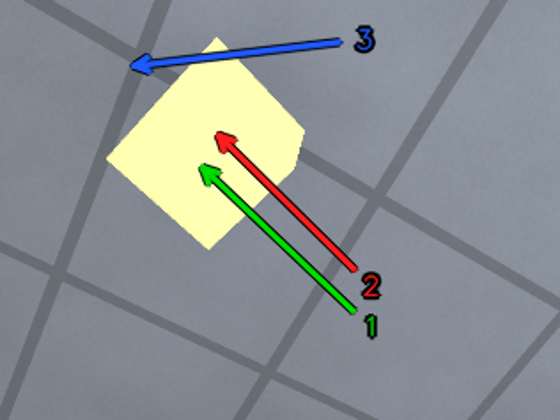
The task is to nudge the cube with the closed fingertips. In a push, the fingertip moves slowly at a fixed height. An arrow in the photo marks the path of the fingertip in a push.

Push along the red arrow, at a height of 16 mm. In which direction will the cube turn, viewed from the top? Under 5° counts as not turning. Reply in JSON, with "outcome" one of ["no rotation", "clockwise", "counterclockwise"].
{"outcome": "counterclockwise"}
